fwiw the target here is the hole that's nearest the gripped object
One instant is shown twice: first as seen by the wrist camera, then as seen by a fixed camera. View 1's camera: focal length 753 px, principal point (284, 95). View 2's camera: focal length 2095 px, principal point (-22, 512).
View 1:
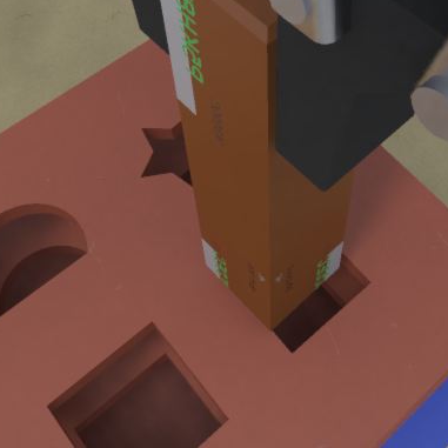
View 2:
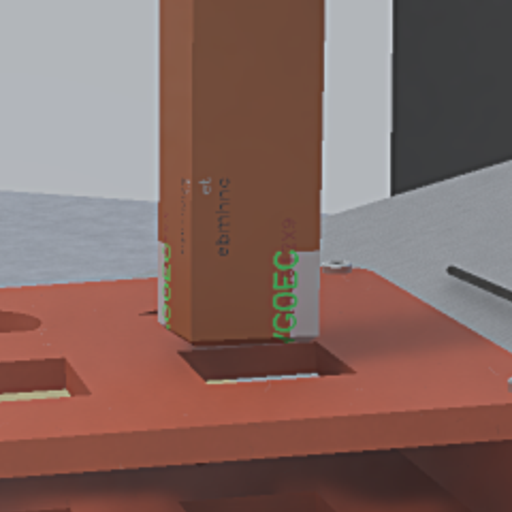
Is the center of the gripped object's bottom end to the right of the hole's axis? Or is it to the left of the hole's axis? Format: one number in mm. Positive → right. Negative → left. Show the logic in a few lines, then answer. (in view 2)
Leading end at (236, 335), hole at (264, 362)
Gap along the axis ≈ 3.2 mm
Pushed straight in, it lands at (236, 358)
Its miss has a component of 28.0 px left
Scale that way ≈ 7.44 px/mm
Offset = 28.0 / 7.44 = 3.8 mm
Final answer: -3.8

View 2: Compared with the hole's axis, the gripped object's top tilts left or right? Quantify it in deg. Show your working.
Leading end at (236, 335)
30 mm back along its center line: (238, 111)
If it were straight, that would be at (234, 112)
The difference has a component of 4.5 px right
At about 7.63 px/mm, that's 4.5 / 7.63 = 0.6 mm
Its top leans asin(0.6 / 30) = 1° that way, so its leading end points left
Final answer: 1° right

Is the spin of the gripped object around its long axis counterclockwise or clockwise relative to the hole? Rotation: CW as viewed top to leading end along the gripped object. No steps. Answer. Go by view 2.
counterclockwise

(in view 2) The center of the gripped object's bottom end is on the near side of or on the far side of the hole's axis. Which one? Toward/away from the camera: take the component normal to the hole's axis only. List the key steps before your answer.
View 2: leading end at (236, 335), hole at (264, 362)
View 1: leading end at (272, 268), hole at (296, 277)
Let g be the gap along the axis, d the offset away from view 2's camera, and s the offset to the right in view 2
s ≈ -3.8 mm
In view 2 it looks 3.7 mm out along the axis: 0.97 g + 0.23 d = 3.7
In view 1 it looks 1.2 mm out along the axis: 0.34 g + 0.79 d + 0.51 s = 1.2
Solving: g = 3.2 mm, d = 2.6 mm
Final answer: far side

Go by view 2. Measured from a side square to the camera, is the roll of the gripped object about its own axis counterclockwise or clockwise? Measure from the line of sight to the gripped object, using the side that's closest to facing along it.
counterclockwise

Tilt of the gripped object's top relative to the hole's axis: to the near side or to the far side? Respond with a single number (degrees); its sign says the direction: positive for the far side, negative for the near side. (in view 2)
3

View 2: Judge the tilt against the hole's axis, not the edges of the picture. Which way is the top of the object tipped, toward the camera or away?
away
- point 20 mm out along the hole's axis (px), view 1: (300, 235)
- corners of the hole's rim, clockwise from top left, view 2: (175, 351), (316, 341), (358, 373), (208, 384)
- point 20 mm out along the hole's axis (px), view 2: (263, 214)
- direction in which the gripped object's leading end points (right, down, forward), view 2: [0.02, 0.97, 0.24]
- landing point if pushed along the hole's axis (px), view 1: (272, 274)
